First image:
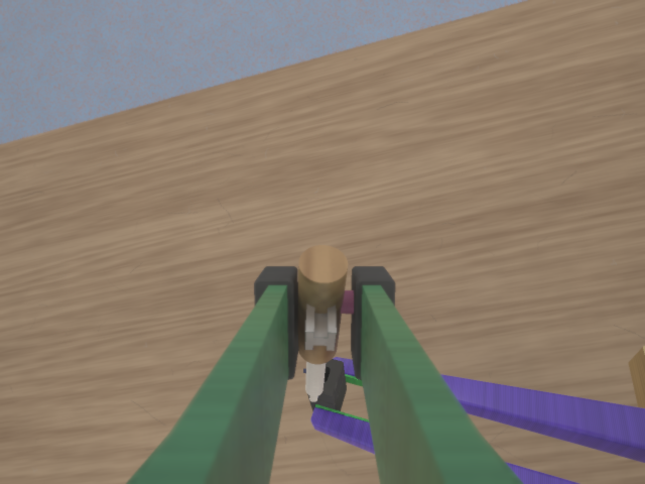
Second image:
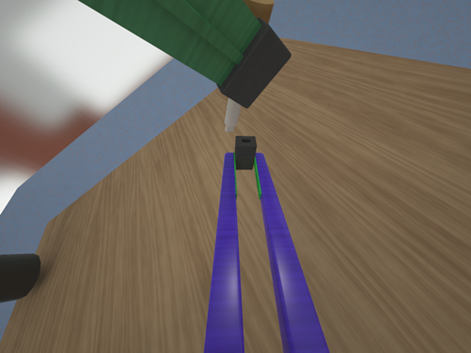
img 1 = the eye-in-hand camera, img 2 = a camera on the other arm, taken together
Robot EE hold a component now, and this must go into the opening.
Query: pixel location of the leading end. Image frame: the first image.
x=313, y=394
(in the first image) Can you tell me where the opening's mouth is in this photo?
x=324, y=374
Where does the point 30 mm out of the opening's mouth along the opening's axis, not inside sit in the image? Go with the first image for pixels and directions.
x=315, y=329
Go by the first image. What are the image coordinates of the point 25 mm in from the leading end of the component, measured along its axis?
x=316, y=349
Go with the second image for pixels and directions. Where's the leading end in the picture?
x=229, y=130
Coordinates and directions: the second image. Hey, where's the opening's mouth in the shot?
x=246, y=140
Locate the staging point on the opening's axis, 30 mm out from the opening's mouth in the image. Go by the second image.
x=251, y=94
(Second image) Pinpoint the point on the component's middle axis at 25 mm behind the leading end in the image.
x=237, y=91
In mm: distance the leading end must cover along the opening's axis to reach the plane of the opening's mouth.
8.4 mm
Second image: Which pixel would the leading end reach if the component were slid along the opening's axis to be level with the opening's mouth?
x=229, y=141
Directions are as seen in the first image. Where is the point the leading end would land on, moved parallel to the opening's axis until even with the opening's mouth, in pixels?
x=316, y=404
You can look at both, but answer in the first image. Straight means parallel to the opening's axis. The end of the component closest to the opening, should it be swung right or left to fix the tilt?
It should be swung right.
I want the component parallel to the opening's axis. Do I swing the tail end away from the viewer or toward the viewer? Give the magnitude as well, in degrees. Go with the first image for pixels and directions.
2.8° toward
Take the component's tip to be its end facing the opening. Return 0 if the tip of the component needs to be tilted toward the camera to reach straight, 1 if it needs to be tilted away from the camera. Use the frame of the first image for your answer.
1
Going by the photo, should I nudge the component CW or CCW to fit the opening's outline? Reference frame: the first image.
Nudge it 18.4° CW.
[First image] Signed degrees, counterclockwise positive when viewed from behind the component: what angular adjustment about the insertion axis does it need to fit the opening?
-18.4
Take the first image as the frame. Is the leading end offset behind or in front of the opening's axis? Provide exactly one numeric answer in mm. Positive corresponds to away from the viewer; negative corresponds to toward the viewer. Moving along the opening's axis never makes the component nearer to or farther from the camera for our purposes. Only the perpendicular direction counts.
-9.8
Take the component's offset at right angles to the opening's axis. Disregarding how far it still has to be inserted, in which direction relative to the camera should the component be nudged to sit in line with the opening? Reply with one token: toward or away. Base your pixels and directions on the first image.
away
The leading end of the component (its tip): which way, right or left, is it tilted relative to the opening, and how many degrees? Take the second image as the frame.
Left, 8.1°
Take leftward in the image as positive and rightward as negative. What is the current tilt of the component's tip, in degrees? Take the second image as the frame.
8.1°
